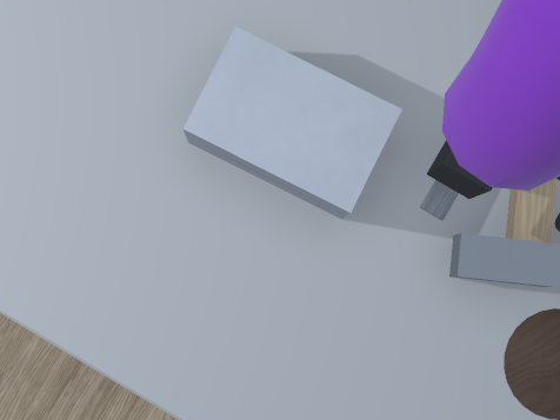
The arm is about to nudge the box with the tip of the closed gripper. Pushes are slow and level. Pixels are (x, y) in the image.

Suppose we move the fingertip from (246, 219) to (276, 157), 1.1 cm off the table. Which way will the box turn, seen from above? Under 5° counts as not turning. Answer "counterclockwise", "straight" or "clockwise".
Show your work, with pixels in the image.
In the image, it goes mostly up.
The center of mass is at (290, 126). Projected to the push's height, it's at (289, 131).
The push's line passes through the center of mass.
Pushing up, through the center of mass, slides it with almost no turn.
Answer: straight
